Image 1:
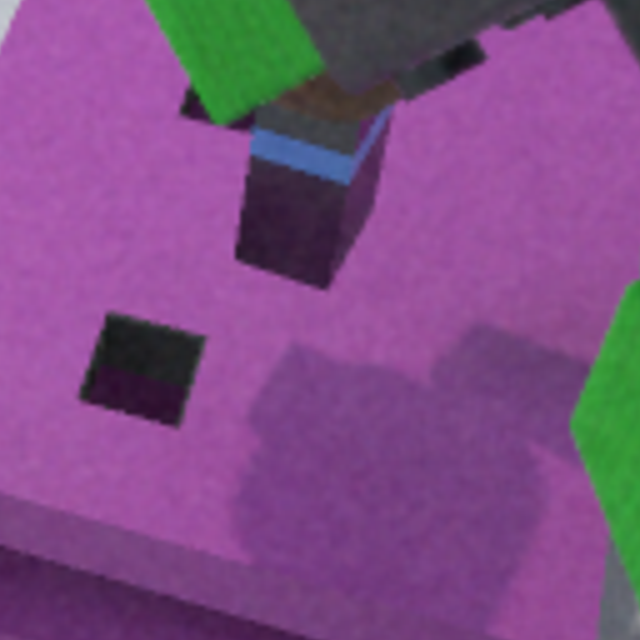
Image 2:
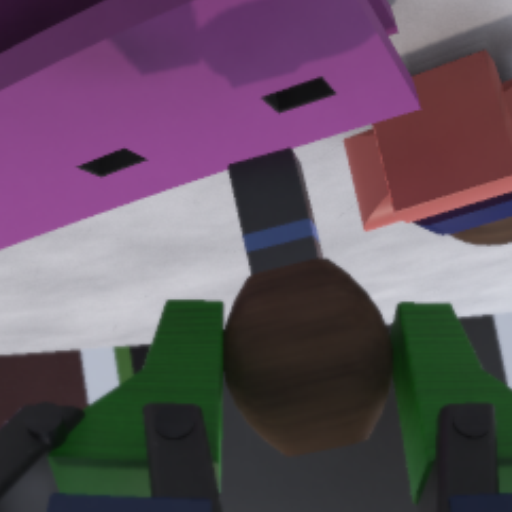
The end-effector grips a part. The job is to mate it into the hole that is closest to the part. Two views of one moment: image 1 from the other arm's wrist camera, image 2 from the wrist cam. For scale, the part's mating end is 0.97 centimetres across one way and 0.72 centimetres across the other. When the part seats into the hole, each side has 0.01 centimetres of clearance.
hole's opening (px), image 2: (299, 95)
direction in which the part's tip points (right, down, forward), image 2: [-0.21, -0.97, 0.13]
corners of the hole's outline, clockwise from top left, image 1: (111, 313), (203, 338), (176, 425), (81, 398)
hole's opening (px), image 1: (142, 367)

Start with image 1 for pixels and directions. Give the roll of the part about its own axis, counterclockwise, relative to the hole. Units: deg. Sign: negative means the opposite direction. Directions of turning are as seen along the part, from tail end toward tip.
-10

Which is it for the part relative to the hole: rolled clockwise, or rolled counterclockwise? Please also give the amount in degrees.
clockwise, 10 degrees
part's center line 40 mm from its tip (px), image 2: (324, 430)
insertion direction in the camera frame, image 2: [-0.17, -0.97, 0.18]
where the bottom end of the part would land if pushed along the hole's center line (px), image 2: (248, 86)
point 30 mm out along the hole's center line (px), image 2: (338, 273)
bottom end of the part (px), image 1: (303, 238)

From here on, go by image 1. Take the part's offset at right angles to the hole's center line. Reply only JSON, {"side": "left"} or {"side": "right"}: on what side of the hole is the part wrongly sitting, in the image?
{"side": "right"}
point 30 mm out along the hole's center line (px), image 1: (207, 72)
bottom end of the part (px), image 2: (264, 161)
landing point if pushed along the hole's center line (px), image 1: (270, 355)

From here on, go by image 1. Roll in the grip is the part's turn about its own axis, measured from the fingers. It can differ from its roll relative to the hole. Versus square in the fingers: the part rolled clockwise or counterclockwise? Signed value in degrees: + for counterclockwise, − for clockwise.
14
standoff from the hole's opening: 12.8 mm
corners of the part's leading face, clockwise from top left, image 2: (228, 164), (290, 147), (298, 159), (240, 175)

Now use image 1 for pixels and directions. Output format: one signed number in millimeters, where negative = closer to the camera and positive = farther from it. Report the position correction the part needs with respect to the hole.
-4.7
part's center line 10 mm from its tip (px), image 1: (321, 137)

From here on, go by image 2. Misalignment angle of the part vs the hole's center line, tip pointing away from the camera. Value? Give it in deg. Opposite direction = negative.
-3

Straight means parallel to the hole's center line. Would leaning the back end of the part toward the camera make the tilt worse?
No

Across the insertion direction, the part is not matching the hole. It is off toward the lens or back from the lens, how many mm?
Toward the lens, 7.3 mm.

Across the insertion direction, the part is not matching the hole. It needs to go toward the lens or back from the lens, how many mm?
Back from the lens, 7.3 mm.
